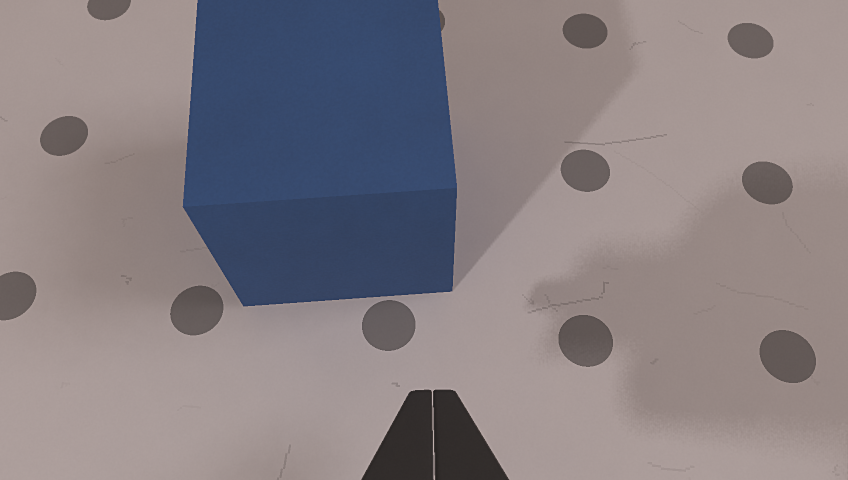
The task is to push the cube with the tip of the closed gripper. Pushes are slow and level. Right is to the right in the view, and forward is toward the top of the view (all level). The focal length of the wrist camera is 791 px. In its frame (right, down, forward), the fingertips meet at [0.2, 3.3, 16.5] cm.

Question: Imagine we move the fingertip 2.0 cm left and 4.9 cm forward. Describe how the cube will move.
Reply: It slides along with almost no turn.

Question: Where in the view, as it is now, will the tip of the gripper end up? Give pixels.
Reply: [348, 192]

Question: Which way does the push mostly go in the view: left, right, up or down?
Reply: up

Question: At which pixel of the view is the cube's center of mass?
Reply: [333, 154]

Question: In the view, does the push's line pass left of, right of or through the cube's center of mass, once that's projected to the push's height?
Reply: Through it
